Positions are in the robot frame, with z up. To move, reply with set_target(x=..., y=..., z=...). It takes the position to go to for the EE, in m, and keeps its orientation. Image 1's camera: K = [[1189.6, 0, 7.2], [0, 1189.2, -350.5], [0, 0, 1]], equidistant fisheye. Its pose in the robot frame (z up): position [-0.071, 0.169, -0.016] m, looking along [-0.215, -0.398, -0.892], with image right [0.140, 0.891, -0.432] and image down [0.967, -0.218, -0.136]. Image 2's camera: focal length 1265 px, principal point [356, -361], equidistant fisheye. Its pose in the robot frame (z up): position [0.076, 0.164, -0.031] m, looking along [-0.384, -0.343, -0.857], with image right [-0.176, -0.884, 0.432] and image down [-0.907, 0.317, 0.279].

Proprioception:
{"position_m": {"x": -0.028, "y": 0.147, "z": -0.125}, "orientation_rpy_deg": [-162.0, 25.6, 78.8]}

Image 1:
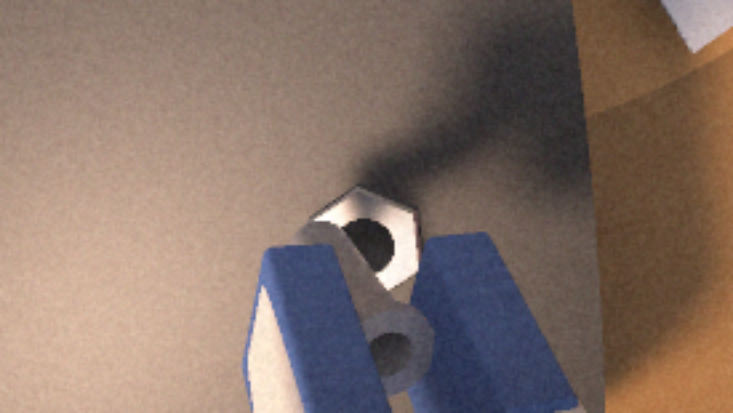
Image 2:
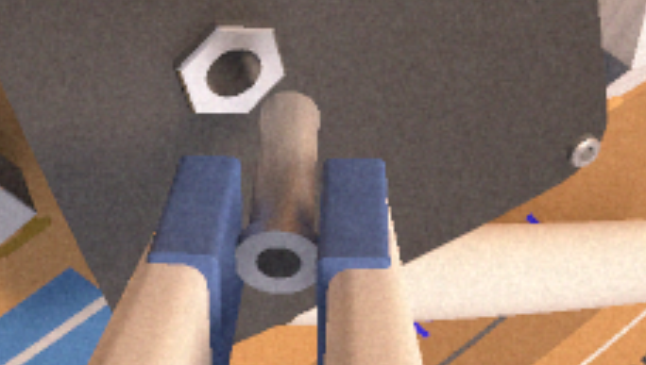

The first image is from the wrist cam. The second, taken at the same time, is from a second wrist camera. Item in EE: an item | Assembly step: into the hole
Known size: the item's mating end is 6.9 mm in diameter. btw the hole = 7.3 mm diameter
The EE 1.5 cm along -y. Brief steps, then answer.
Now at {"x": -0.028, "y": 0.147, "z": -0.125}
Move by {"x": 0.000, "y": -0.015, "z": 0.000}
x: -0.028 + 0.000 = -0.028
y: 0.147 - 0.015 = 0.132
z: -0.125 + 0.000 = -0.125
Final answer: set_target(x=-0.028, y=0.132, z=-0.125)
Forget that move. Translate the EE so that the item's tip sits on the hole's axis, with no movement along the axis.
set_target(x=-0.025, y=0.151, z=-0.125)
